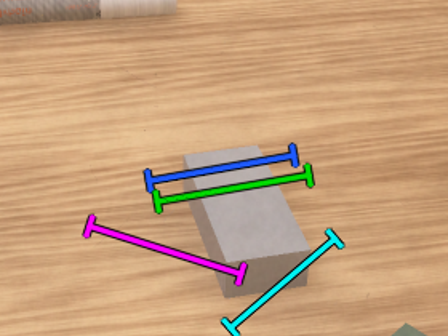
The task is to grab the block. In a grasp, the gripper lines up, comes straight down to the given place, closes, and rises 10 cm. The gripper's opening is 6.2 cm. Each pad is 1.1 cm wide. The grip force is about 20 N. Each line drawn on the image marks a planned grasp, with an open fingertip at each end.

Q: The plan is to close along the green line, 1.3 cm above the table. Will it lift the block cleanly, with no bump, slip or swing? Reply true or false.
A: true
